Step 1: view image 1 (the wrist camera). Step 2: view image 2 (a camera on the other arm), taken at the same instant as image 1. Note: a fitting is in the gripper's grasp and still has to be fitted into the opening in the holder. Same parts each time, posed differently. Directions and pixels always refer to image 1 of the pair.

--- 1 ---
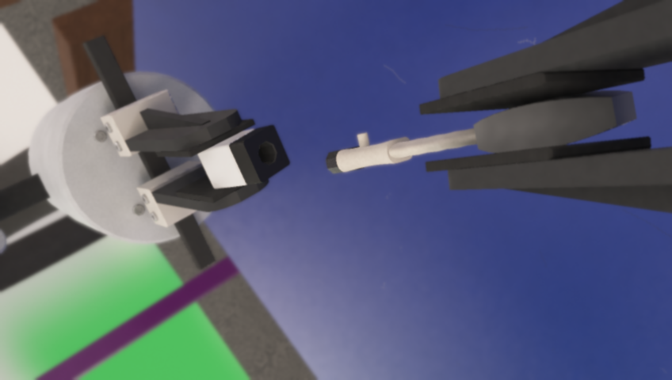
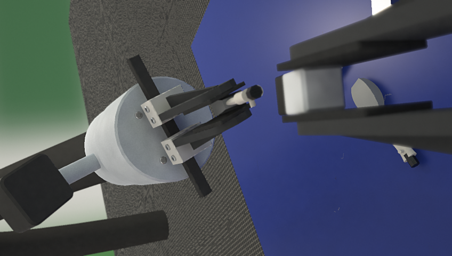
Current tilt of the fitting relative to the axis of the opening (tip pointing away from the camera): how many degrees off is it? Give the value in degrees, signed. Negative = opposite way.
0
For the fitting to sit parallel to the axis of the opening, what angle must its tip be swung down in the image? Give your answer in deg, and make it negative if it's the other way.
-1
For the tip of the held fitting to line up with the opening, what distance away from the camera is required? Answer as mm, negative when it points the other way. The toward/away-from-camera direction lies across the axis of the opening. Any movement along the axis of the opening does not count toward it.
4
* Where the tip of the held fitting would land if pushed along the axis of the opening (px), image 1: (260, 173)

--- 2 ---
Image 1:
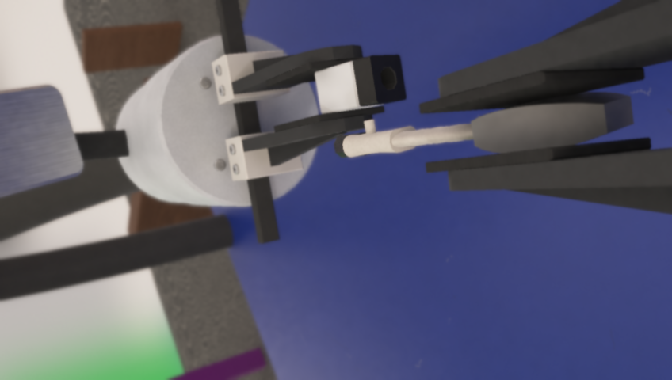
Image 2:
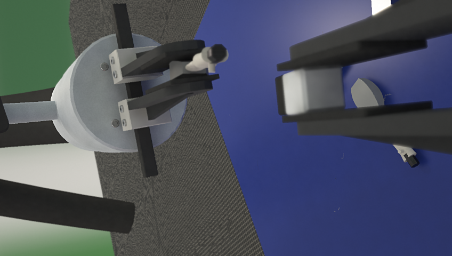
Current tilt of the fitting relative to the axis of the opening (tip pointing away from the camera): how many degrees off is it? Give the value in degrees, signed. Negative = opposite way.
3
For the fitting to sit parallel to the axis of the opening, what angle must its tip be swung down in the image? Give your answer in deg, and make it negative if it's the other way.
1
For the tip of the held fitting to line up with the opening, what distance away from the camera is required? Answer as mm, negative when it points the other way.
26
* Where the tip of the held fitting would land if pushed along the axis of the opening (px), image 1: (337, 147)
